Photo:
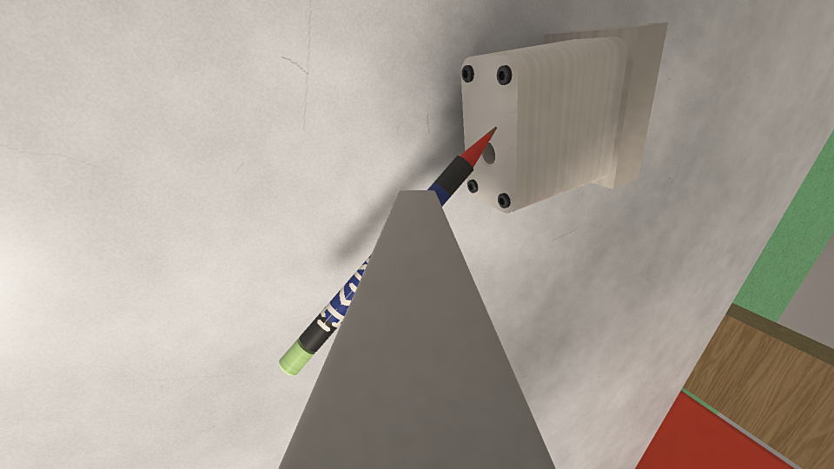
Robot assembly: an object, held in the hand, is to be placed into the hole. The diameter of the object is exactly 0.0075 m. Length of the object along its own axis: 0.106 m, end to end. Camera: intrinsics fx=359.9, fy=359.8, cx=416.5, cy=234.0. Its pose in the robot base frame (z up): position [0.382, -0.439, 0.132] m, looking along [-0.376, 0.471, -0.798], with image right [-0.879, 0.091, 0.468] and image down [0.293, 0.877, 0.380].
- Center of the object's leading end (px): (496, 127)
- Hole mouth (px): (486, 153)
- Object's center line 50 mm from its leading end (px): (399, 238)
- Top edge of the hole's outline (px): (484, 142)
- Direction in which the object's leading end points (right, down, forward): [0.65, -0.76, 0.05]
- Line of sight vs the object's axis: 67°
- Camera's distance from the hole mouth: 14.2 cm
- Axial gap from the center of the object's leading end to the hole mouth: 3 mm
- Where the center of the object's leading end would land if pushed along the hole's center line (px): (503, 125)

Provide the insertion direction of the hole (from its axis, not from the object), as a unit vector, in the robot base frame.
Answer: [-1.00, -0.03, 0.00]

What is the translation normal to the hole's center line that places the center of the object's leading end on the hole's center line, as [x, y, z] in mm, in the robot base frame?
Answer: [-0.3, 11.8, -9.5]

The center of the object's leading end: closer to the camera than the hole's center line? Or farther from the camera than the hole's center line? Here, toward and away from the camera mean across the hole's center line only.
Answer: Closer

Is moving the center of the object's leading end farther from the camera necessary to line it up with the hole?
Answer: Yes

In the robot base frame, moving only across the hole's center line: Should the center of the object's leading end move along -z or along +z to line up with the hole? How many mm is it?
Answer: -z, 9 mm

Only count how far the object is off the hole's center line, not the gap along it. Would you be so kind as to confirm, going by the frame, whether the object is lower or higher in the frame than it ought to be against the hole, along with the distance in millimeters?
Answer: Higher, 8 mm

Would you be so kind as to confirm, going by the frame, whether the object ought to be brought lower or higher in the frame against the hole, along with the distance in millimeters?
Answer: Lower, 8 mm

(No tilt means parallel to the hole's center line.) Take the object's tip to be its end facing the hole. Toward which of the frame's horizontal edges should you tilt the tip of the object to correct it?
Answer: Toward the bottom edge

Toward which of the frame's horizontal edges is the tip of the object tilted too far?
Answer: Toward the top edge

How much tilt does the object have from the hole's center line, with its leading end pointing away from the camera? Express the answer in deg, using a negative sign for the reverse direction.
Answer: -11

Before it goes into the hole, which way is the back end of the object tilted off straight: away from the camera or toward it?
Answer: The back end is tilted 11° away from the camera.
